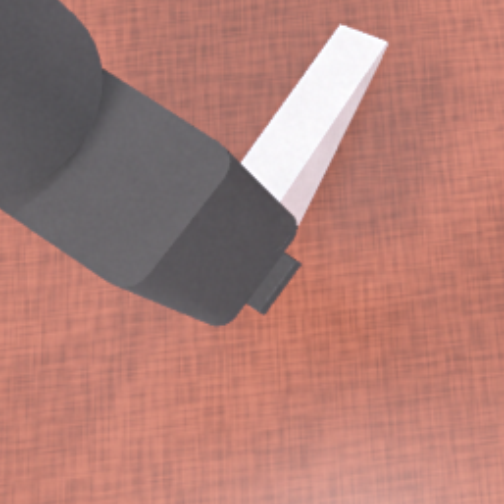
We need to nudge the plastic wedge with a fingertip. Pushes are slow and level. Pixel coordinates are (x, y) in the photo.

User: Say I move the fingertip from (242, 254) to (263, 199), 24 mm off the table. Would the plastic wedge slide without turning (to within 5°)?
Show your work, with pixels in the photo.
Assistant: In the photo, it goes mostly up.
The center of mass is at (299, 144). Projected to the push's height, it's at (289, 131).
The push's line passes through the center of mass.
Pushing up, through the center of mass, slides it with almost no turn.
Answer: Yes
